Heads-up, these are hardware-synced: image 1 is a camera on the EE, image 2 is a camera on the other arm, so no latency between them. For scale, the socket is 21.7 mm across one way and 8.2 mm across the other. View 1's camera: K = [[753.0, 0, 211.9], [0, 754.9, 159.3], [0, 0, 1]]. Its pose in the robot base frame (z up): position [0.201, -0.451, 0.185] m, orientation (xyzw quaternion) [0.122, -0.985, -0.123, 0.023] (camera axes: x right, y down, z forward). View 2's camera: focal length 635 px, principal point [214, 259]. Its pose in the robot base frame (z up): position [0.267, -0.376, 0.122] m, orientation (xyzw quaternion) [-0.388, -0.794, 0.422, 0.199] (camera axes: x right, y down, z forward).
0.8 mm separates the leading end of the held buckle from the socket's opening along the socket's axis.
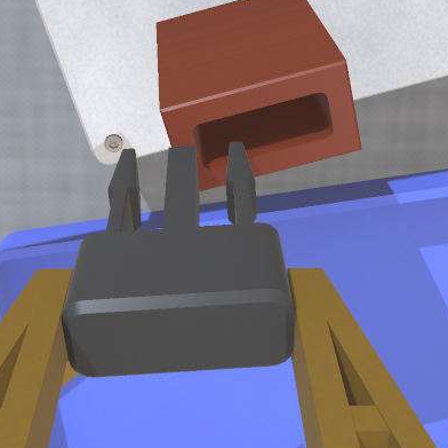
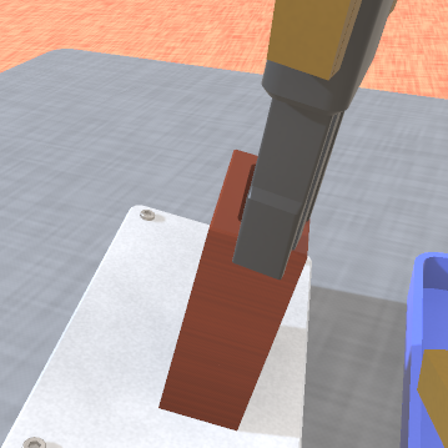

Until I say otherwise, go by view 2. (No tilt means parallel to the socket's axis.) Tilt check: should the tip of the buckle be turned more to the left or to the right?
left
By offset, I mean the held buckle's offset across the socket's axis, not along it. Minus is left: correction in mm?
-3.2 mm
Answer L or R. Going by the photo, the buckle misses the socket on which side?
R
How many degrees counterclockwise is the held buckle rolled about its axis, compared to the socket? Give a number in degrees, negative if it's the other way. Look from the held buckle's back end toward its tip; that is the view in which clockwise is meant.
-10.7
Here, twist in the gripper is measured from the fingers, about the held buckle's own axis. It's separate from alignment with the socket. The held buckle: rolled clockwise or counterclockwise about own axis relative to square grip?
Counterclockwise
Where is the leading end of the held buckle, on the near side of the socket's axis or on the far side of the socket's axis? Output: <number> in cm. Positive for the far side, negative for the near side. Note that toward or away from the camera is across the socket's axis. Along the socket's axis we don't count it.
-1.34
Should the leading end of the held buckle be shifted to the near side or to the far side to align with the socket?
Far side
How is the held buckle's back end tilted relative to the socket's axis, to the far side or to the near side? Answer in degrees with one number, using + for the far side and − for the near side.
-2.8
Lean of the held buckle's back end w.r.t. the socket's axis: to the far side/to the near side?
Near side
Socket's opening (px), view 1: [263, 131]
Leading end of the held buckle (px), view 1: [184, 166]
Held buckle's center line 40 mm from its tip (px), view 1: [179, 326]
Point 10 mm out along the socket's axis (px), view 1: [273, 161]
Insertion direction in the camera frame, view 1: [-0.08, -0.47, 0.88]
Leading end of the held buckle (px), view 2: [273, 237]
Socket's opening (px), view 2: [267, 196]
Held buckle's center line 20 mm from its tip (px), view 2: [307, 121]
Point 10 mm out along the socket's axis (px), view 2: [284, 145]
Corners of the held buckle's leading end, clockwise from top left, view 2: [268, 200], [311, 215], [280, 280], [231, 262]
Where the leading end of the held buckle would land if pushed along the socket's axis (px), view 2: [272, 241]
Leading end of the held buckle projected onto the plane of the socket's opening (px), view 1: [183, 164]
